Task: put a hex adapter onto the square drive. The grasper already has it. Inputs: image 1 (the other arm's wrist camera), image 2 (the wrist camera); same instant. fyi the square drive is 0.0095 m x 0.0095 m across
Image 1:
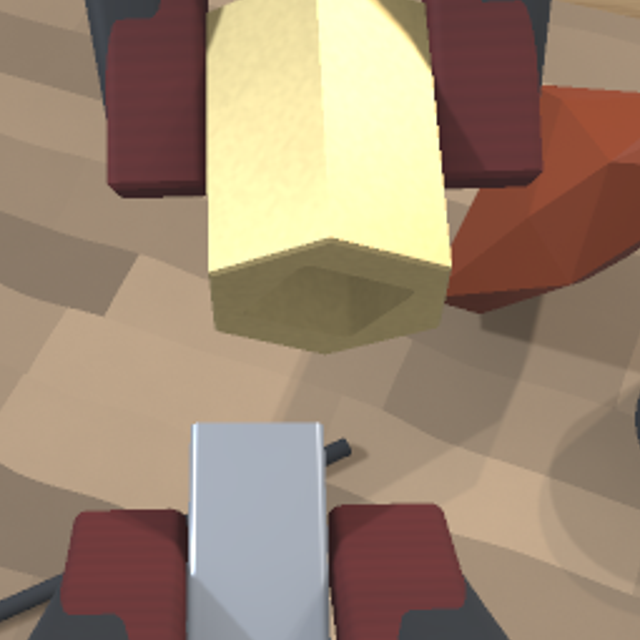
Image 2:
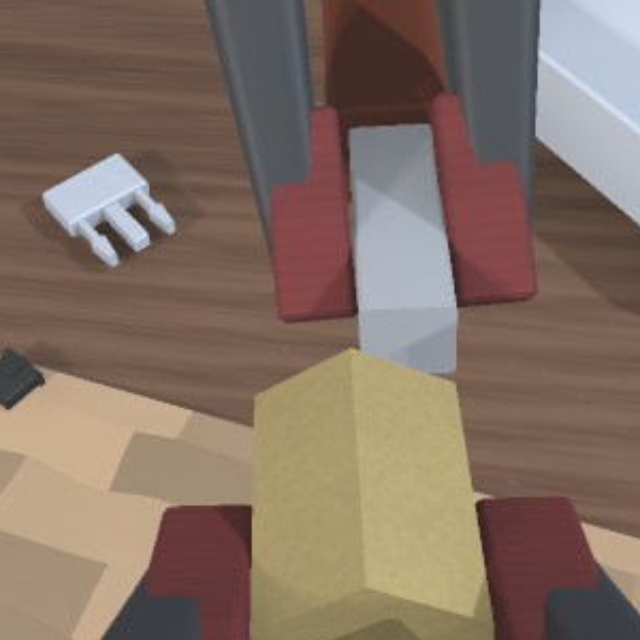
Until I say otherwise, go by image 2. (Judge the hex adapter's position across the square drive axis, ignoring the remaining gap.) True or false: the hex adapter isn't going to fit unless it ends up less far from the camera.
False
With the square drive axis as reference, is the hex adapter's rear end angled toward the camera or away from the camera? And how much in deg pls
3° toward
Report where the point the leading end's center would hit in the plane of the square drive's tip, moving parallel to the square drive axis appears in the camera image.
[353, 335]
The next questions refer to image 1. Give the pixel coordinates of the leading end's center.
[327, 303]
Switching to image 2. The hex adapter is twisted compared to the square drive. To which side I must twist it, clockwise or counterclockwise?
Clockwise
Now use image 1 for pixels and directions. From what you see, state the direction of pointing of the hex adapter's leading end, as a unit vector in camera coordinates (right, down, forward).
[-0.04, 0.86, -0.51]
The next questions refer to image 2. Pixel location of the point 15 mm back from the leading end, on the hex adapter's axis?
[367, 564]
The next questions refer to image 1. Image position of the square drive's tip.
[259, 449]
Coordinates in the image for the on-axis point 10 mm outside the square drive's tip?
[258, 328]
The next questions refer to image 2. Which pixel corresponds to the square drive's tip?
[408, 342]
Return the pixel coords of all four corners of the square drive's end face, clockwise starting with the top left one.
[358, 310], [457, 306], [456, 372], [361, 375]
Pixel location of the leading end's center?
[357, 426]
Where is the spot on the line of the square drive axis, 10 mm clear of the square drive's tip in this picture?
[415, 421]
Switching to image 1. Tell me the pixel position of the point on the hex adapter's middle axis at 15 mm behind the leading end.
[318, 137]
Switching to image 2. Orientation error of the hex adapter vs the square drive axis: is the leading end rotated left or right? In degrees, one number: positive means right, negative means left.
-1
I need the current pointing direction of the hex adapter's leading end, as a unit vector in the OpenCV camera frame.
[0.03, -0.60, 0.80]
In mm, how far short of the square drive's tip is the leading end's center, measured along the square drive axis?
11 mm
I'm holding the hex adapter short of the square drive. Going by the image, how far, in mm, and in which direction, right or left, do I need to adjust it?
5 mm, right
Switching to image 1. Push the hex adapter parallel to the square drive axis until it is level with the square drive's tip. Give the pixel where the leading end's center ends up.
[332, 441]
